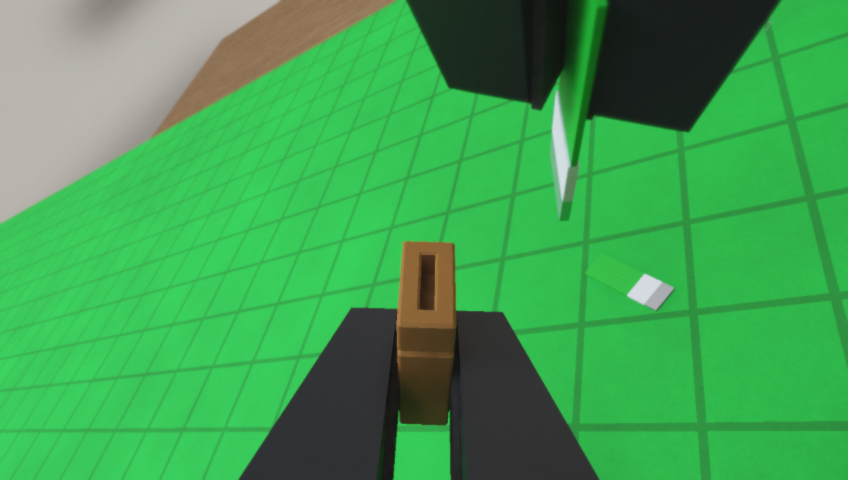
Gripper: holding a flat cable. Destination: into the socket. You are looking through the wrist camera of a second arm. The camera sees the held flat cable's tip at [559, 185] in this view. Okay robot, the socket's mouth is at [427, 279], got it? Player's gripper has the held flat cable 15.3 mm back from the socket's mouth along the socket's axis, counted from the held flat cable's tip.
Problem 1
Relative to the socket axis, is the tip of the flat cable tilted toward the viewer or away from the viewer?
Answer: Away

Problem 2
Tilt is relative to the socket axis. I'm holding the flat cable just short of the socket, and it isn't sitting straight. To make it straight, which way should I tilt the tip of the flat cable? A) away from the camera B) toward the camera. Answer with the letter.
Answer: B

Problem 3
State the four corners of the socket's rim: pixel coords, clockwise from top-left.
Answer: [421, 253], [435, 253], [434, 308], [419, 308]

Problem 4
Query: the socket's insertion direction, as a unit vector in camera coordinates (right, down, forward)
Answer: [-0.01, 0.72, 0.69]

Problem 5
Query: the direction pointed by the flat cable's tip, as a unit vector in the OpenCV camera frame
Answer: [0.14, 0.43, 0.89]

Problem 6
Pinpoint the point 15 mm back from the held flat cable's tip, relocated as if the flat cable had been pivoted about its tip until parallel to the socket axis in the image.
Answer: [591, 45]
